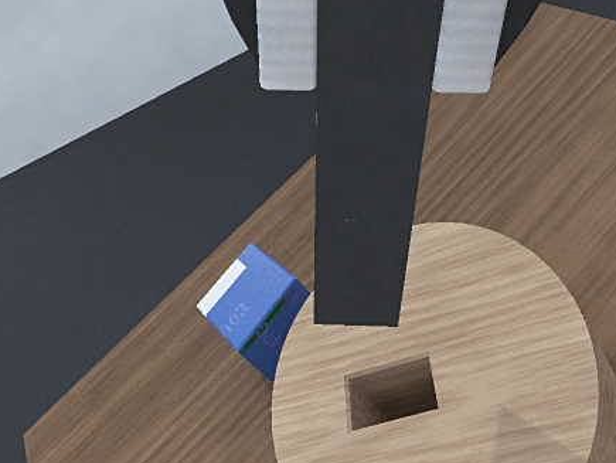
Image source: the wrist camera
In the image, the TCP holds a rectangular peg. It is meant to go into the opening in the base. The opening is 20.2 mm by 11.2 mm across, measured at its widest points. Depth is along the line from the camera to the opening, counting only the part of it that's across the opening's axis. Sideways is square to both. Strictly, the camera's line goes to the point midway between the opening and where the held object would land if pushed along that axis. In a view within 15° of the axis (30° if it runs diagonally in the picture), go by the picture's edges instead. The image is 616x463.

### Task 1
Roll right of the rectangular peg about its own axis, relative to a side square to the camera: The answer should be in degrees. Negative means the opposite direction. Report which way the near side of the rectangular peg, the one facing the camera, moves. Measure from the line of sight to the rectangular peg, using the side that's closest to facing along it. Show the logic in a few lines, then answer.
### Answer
Across its tip, its midline runs from (313, 305) to (395, 307)
Square to the camera, that would run from (313, 301) to (396, 312)
So it's rolled about 6° right
Final answer: 6

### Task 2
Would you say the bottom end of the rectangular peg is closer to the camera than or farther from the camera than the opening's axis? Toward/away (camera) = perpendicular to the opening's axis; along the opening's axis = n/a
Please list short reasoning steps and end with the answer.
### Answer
Tip at (354, 306), opening at (389, 391)
Gap along the axis ≈ 17.9 mm
Pushed straight in, it lands at (389, 345)
Its miss has a component of 30.9 px farther from the camera
Scale that way ≈ 4.03 px/mm
Offset = 30.9 / 4.03 = 7.7 mm
Final answer: farther

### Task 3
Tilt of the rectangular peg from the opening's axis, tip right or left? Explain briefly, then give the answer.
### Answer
Tip at (354, 306)
50 mm back along its center line: (367, 136)
If it were straight, that would be at (230, 166)
The difference has a component of 115.4 px right
At about 5.58 px/mm, that's 115.4 / 5.58 = 20.7 mm
Its rear end leans asin(20.7 / 50) = 24° that way, so its tip points left
Final answer: left
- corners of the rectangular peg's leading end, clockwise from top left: (313, 287), (393, 289), (398, 327), (313, 324)
